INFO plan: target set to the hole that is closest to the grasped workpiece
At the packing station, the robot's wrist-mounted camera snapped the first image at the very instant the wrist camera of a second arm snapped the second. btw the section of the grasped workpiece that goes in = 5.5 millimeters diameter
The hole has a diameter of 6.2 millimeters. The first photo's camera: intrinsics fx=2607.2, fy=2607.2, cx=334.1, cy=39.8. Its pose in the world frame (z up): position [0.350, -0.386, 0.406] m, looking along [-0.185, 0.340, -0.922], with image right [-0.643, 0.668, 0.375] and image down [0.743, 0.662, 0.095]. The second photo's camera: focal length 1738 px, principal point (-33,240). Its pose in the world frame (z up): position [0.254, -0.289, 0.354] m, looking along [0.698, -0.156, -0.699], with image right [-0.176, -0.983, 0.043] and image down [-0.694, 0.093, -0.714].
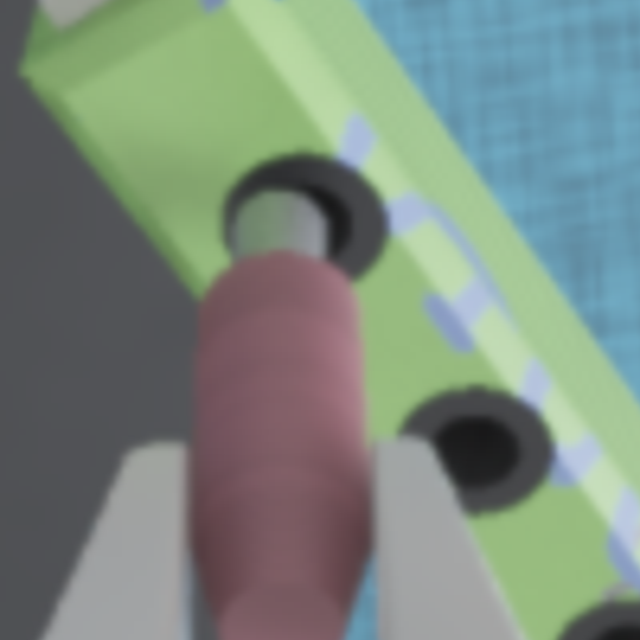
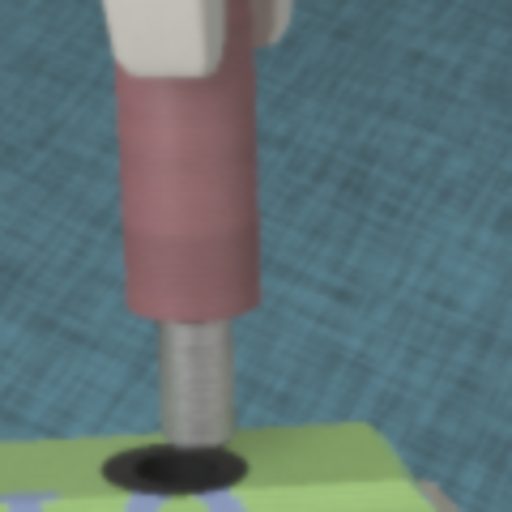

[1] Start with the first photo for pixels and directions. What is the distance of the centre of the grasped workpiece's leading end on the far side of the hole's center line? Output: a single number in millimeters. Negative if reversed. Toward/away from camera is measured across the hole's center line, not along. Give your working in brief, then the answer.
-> The first photo: tip at (278,221), hole at (304,225)
The second photo: tip at (199,442), hole at (174,468)
Let g be the gap along the axis, d the offset away from the first photo's camera, and s the offset to the right in the first photo
s ≈ -1.6 mm
In the first photo it looks -0.1 mm out along the axis: 0.53 g + 0.85 d + 0.01 s = -0.1
In the second photo it looks 1.9 mm out along the axis: 0.93 g + 0.18 d - 0.31 s = 1.9
Solving: g = 1.7 mm, d = -1.2 mm
=> -1.2
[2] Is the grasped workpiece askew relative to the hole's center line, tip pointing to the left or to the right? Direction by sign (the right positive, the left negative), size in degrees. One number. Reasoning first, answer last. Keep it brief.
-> Tip at (278,221)
30 mm back along its center line: (281,522)
If it were straight, that would be at (257,525)
The difference has a component of 24.3 px to the right
At about 19.02 px/mm, that's 24.3 / 19.02 = 1.3 mm
Its back end leans asin(1.3 / 30) = 2° that way, so its tip points to the left
=> -2
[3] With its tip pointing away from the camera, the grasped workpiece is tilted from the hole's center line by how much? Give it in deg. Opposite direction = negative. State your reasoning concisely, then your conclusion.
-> Tip at (278,221)
30 mm back along its center line: (281,522)
If it were straight, that would be at (257,525)
The difference has a component of 4.5 px nearer to the camera
At about 15.09 px/mm, that's 4.5 / 15.09 = 0.3 mm
Its back end leans asin(0.3 / 30) = 1° that way, so its tip points further from the camera
=> +1
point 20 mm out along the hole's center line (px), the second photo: (166,204)
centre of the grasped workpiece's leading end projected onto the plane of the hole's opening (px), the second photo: (200,464)
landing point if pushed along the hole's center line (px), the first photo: (279,207)
